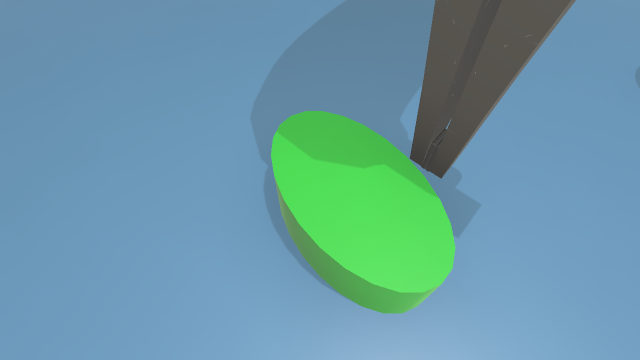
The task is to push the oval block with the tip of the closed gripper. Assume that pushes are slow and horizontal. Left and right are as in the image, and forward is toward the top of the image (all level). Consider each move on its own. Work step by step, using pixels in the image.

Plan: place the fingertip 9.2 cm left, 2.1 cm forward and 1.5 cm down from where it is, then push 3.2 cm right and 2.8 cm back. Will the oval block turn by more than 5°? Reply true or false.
Center of mass: (352, 207)
Path: (254, 146) to (310, 190)
The line of the push goes through the center of mass.
That leaves almost no lever to turn it.
Answer: false

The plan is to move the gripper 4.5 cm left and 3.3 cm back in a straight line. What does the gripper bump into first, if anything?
Path of the gripper's tip: (430, 162) to (341, 222)
Height above the table: 1.9 cm to 1.9 cm
After 0.9 cm, a finger hits the oval block at (398, 149).
Answer: The oval block

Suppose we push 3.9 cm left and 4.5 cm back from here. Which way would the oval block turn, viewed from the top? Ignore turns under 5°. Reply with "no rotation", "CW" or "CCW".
Center of mass: (352, 207)
Path: (430, 162) to (358, 248)
Looking along the push, its line passes 1.4 cm left of the center of mass.
Pushing on the left turns it clockwise.
Answer: CW

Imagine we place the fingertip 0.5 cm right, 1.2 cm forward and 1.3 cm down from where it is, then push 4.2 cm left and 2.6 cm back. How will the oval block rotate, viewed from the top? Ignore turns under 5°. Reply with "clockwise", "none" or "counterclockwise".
Center of mass: (352, 207)
Path: (429, 158) to (355, 200)
Looking along the push, its line passes 0.7 cm right of the center of mass.
Pushing on the right turns it counterclockwise.
Answer: counterclockwise

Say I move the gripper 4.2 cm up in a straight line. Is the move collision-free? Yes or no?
Path of the gripper's tip: (430, 162) to (460, 101)
Height above the table: 1.9 cm to 6.1 cm
Nothing is in the way.
Answer: Yes

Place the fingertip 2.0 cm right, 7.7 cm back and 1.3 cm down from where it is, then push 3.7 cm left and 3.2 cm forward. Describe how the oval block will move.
Center of mass: (352, 207)
Path: (501, 333) to (401, 258)
The line of the push goes through the center of mass.
That leaves almost no lever to turn it.
Answer: It slides along with almost no turn.

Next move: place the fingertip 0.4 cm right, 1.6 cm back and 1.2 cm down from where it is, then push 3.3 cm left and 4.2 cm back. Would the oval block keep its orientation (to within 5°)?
Center of mass: (352, 207)
Path: (438, 202) to (380, 287)
Looking along the push, its line passes 3.0 cm left of the center of mass.
Pushing on the left turns it clockwise.
Answer: No

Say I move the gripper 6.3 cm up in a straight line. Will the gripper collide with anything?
Path of the gripper's tip: (430, 162) to (481, 58)
Height above the table: 1.9 cm to 8.2 cm
Nothing is in the way.
Answer: No.
